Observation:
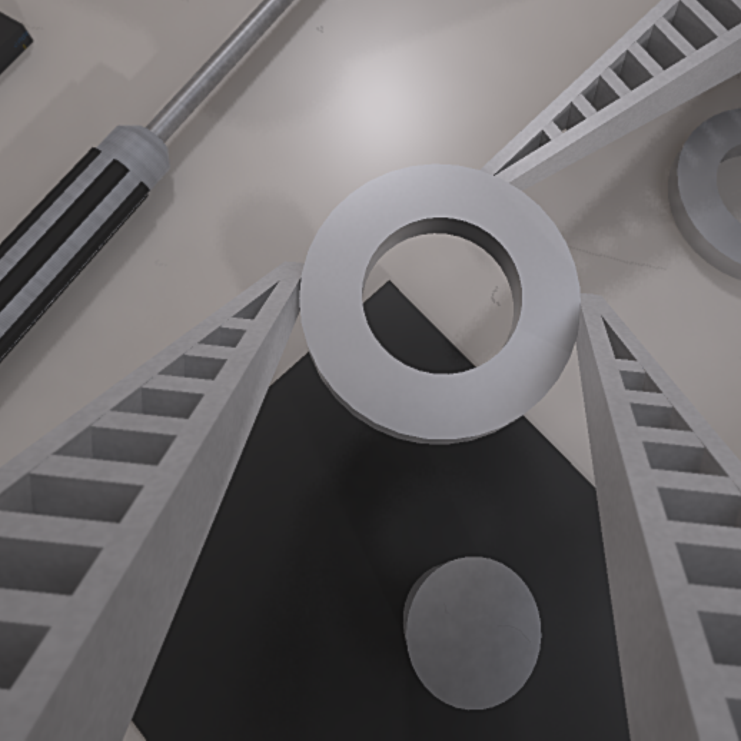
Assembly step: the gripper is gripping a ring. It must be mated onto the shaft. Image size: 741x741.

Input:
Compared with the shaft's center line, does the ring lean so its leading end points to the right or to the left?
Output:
left
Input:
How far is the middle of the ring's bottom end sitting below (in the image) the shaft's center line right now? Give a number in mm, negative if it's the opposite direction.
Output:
-45.6
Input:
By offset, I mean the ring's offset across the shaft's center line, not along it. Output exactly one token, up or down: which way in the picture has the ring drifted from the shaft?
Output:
up
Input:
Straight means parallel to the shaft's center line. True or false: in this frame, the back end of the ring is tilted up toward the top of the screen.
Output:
False
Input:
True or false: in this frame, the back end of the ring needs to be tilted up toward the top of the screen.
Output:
True
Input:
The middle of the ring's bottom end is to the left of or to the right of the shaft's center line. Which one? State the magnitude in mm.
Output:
left, 5.7 mm
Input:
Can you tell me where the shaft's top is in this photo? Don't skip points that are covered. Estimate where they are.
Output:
(474, 630)
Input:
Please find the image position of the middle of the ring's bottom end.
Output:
(438, 305)
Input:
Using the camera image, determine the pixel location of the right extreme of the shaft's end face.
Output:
(541, 630)
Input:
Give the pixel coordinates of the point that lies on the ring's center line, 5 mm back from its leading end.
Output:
(441, 297)
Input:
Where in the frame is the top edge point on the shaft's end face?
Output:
(473, 556)
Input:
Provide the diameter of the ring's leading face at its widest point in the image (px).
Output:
266 px
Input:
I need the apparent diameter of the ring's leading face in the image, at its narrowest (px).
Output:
259 px
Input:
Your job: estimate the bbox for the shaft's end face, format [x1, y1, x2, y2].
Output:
[406, 557, 540, 709]
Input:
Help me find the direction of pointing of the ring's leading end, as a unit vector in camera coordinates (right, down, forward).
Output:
[-0.12, 0.37, 0.92]
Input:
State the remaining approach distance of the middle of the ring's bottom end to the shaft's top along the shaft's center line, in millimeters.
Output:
Unclear from nearly end-on: about 0 to 12 mm. A side view would settle it.
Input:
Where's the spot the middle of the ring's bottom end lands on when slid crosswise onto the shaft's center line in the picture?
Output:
(475, 631)
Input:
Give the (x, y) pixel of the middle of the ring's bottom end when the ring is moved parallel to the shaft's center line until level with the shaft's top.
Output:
(437, 308)
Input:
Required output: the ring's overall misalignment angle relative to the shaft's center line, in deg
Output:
4°
